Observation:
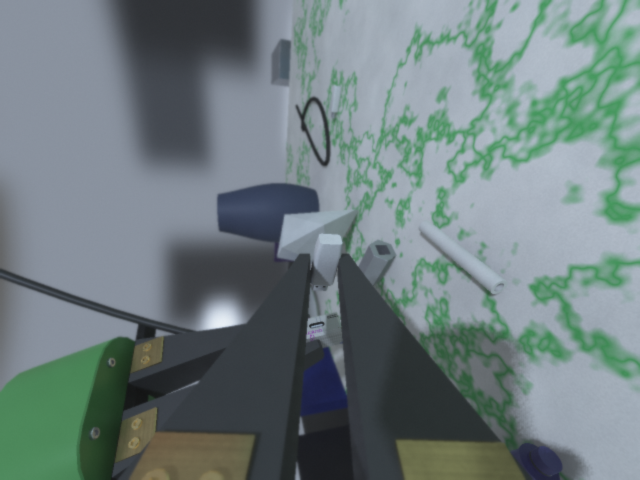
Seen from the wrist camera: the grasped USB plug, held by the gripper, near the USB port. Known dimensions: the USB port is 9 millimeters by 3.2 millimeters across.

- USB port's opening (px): (316, 324)
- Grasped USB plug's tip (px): (319, 289)
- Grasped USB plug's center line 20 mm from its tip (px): (325, 260)
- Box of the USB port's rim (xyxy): [309, 321, 324, 328]
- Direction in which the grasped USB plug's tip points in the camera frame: [-0.13, 0.75, 0.65]
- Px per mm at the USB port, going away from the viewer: 1.5
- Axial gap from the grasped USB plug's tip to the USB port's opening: 27 mm
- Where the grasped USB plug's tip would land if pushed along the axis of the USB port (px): (320, 318)
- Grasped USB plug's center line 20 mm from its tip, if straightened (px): (318, 261)
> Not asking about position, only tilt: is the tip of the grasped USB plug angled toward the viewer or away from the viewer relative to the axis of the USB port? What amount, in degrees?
Toward, 2°
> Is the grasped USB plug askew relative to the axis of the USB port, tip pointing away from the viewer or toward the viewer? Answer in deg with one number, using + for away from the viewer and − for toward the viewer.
-2
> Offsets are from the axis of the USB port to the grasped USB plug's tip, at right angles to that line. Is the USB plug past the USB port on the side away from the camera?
Yes
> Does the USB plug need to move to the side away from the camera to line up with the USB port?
No
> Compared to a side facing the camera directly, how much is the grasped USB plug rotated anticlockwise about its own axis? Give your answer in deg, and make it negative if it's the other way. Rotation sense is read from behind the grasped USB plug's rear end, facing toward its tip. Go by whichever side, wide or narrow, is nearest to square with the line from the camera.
15
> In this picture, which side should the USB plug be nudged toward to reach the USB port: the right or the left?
It should be nudged toward the left.
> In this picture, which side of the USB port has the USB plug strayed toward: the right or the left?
It has strayed toward the right.
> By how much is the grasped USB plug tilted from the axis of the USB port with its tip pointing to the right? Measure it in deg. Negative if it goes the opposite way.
-10
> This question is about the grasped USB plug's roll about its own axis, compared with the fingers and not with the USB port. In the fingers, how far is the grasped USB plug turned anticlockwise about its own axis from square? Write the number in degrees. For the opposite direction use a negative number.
6
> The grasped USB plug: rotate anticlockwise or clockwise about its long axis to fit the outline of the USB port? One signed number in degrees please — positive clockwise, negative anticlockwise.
-9
